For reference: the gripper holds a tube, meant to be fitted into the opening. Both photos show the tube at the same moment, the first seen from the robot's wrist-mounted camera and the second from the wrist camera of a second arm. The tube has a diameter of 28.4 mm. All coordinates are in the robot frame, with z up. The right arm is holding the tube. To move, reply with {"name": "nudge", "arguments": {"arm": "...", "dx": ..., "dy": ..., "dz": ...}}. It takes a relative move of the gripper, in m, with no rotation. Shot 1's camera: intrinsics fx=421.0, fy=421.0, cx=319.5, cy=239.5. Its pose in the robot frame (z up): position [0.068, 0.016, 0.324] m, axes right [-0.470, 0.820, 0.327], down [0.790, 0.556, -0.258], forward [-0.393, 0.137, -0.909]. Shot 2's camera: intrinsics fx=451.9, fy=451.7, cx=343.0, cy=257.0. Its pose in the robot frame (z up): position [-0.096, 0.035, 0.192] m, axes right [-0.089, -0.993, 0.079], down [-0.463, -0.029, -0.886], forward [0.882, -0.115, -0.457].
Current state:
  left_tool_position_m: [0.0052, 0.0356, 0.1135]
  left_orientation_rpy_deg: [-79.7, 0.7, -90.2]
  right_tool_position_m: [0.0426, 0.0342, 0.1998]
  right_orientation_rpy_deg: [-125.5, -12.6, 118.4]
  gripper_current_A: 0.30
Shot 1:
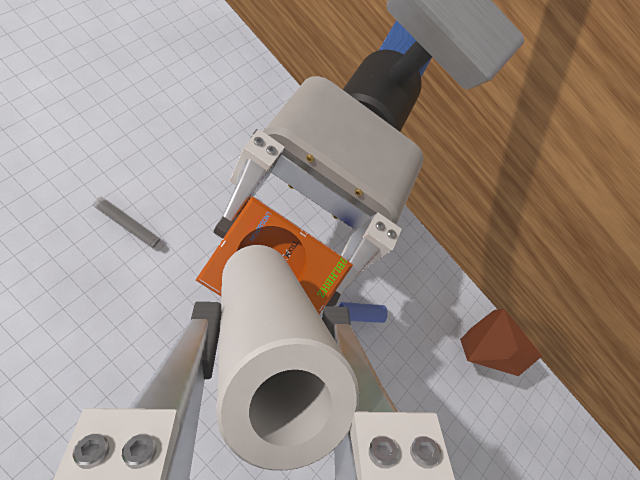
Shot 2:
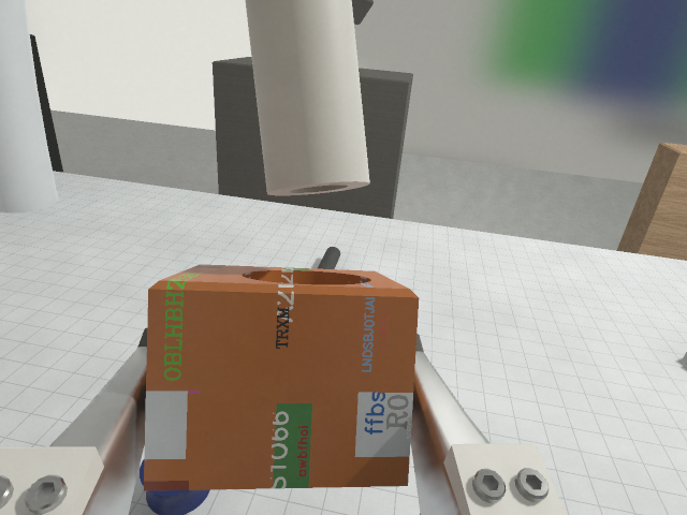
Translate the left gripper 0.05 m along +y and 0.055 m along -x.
{"name": "nudge", "arguments": {"arm": "left", "dx": -0.0550, "dy": 0.0500, "dz": 0.0000}}
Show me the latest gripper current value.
0.30 A
